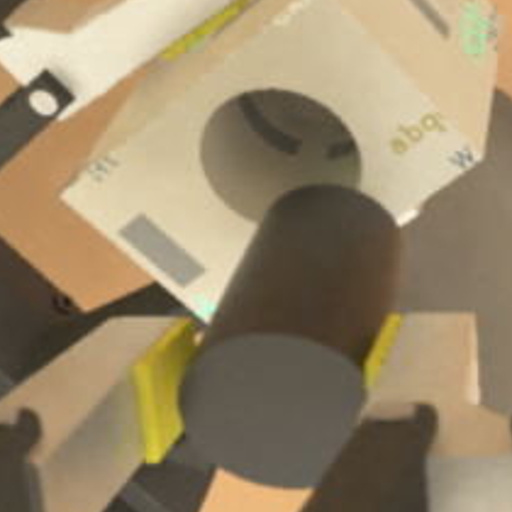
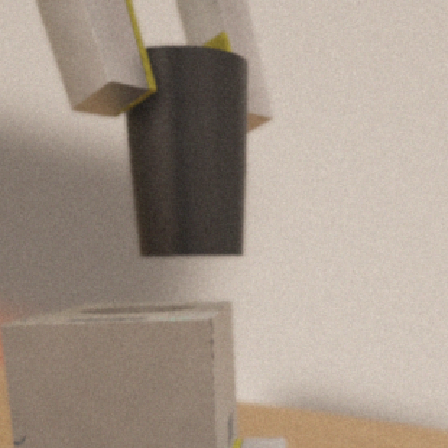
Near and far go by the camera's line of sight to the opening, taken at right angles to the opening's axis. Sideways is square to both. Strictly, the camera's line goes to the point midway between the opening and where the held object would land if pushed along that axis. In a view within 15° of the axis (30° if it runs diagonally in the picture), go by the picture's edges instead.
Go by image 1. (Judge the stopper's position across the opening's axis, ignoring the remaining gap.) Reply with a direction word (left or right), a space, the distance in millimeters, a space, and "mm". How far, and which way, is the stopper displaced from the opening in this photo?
right 11.3 mm

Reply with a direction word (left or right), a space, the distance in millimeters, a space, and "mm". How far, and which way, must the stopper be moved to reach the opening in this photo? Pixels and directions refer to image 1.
left 11.3 mm

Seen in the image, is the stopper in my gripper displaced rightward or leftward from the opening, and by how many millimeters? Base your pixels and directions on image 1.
Rightward, 11.3 mm

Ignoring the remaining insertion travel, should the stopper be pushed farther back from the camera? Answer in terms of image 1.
No.

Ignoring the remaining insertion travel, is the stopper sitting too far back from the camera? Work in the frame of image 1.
Yes.

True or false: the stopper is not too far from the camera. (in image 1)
False
